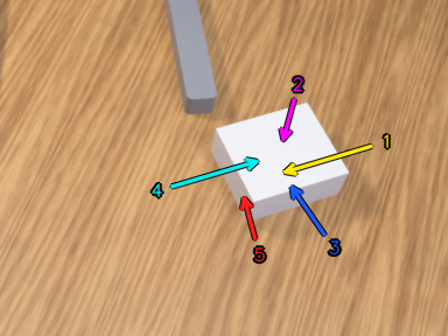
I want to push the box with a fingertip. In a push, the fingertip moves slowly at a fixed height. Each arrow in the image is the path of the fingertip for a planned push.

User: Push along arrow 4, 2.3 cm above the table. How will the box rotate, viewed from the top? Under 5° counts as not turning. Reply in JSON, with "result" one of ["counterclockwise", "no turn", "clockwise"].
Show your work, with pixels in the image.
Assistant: The push goes from [172, 186] to [256, 161].
In the image, it goes mostly right.
The center of mass is at [277, 161]. Projected to the push's height, it's at [279, 154].
The push's line passes through the center of mass.
Pushing right, through the center of mass, slides it with almost no turn.
Answer: {"result": "no turn"}
